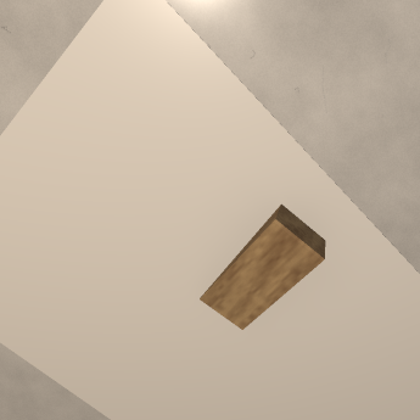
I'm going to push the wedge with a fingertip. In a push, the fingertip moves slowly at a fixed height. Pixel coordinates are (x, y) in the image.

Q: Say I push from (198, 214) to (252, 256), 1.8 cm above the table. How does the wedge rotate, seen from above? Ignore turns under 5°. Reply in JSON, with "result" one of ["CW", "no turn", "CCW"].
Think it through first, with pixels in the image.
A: In the image, it goes mostly right.
The center of mass is at (270, 263). Projected to the push's height, it's at (268, 268).
The push's line passes through the center of mass.
Pushing right, through the center of mass, slides it with almost no turn.
Answer: {"result": "no turn"}
